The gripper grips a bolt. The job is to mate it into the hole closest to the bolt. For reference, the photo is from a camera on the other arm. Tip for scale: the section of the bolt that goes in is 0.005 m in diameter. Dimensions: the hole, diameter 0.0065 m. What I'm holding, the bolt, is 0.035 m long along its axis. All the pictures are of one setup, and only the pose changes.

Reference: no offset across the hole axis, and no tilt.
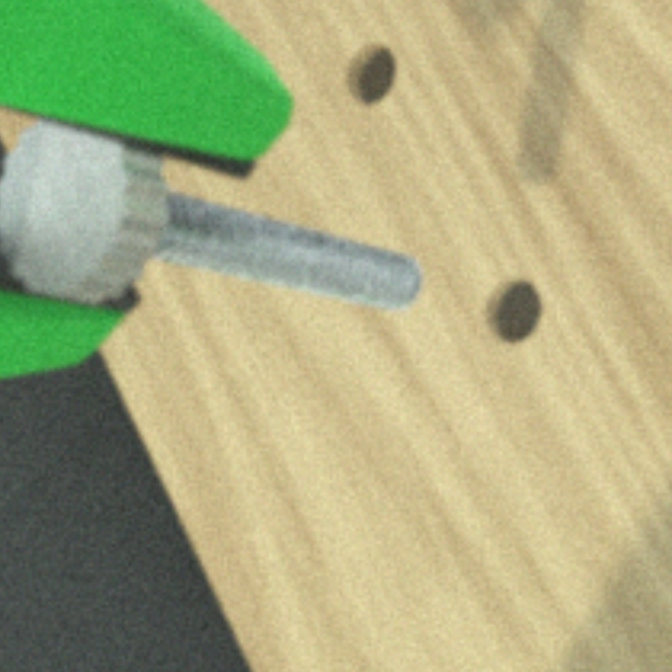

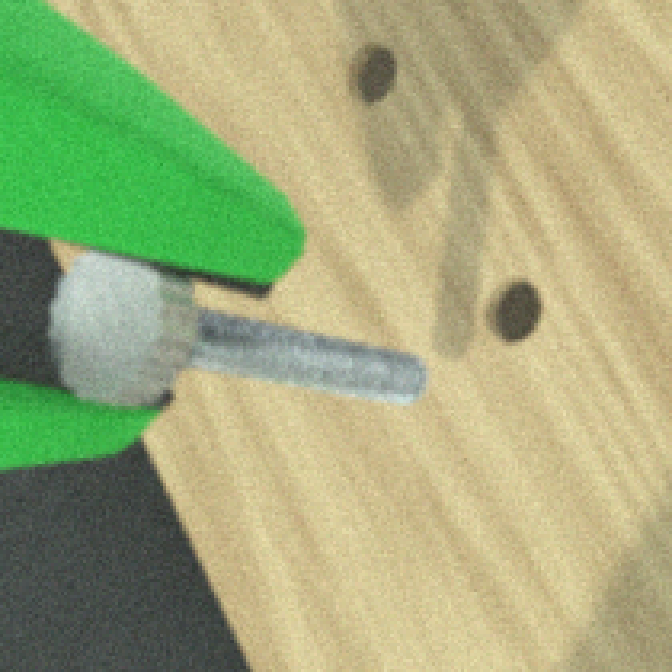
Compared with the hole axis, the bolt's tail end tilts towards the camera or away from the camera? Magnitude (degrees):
away, 2 degrees
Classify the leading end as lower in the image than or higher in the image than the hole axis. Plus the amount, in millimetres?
lower, 8.3 mm
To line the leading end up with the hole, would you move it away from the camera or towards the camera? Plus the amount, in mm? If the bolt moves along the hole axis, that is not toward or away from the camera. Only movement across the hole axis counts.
towards, 6.1 mm
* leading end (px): (409, 379)

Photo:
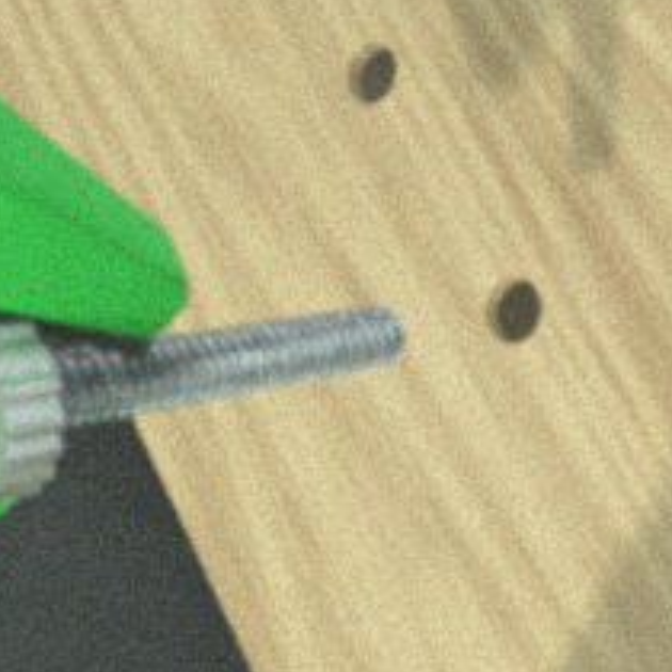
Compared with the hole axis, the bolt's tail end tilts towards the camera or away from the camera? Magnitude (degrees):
away, 6 degrees
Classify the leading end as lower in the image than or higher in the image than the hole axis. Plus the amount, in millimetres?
lower, 4.4 mm
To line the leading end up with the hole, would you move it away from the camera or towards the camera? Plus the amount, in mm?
away, 5.8 mm
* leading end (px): (385, 335)

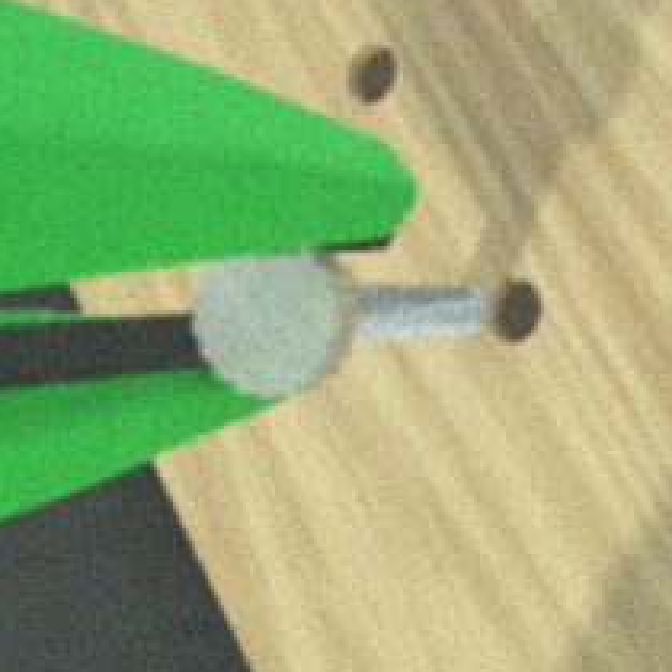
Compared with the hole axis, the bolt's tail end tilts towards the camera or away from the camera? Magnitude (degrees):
towards, 12 degrees
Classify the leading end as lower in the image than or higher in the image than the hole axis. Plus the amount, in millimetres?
lower, 1.1 mm
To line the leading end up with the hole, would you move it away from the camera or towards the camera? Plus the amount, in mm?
towards, 4.0 mm
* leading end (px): (464, 310)
